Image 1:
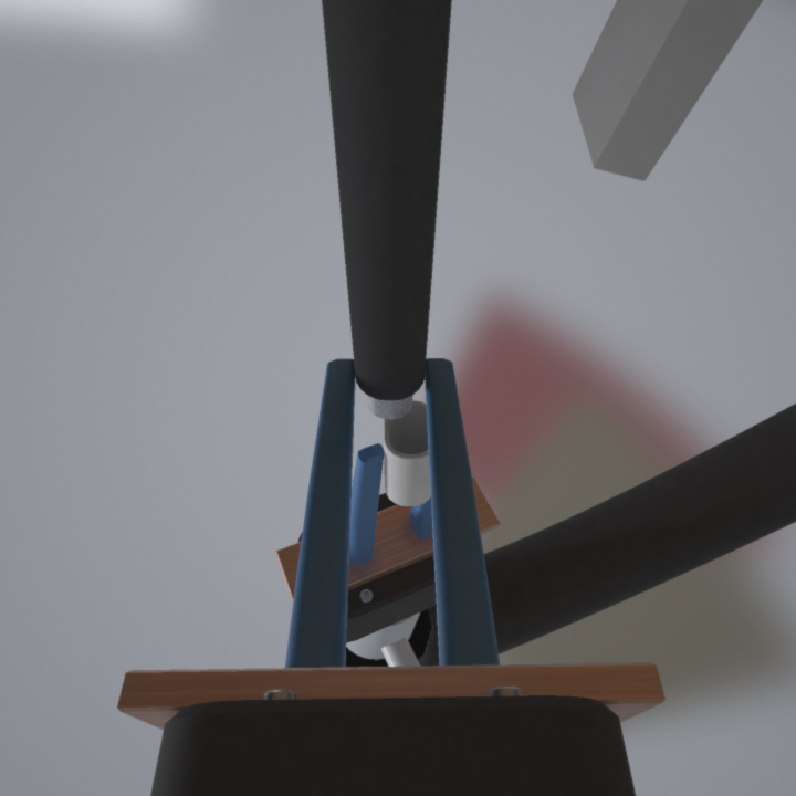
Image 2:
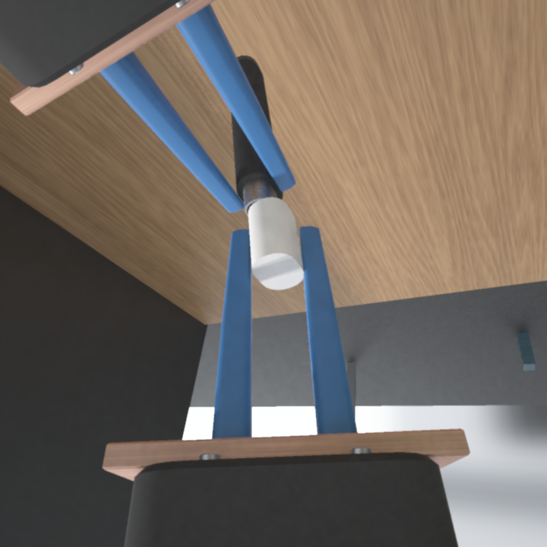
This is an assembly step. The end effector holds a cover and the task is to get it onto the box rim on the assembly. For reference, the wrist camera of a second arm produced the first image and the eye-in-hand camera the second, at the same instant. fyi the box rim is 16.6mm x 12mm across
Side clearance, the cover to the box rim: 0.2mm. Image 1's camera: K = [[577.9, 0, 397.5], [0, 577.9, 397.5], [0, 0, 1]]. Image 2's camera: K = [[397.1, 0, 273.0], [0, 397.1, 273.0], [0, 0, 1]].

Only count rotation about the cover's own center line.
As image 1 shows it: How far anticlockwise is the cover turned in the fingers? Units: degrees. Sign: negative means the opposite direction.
-24

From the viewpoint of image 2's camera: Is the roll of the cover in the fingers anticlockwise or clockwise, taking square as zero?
Anticlockwise

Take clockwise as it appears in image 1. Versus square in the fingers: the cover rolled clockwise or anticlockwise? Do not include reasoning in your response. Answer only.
Clockwise

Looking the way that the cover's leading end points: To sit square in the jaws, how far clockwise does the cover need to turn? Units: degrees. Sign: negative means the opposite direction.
24
